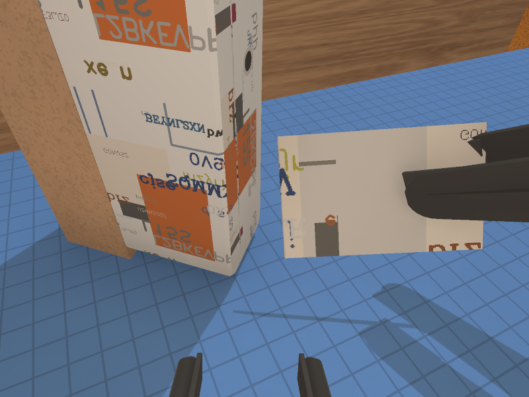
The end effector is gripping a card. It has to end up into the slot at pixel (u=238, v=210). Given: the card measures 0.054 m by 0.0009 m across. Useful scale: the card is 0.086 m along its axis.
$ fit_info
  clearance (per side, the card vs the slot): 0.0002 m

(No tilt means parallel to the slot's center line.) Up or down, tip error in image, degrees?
Down 16°

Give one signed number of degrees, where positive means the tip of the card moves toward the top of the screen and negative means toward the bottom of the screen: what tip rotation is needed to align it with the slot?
16

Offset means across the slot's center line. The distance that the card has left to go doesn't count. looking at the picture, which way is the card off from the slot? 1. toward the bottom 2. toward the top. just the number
2

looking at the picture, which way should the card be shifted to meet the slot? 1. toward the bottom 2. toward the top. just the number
1

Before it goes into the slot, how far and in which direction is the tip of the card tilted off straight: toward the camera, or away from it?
8° toward the camera

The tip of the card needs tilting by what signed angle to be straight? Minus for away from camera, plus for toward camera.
-8°

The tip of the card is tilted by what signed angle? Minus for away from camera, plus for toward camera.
+8°
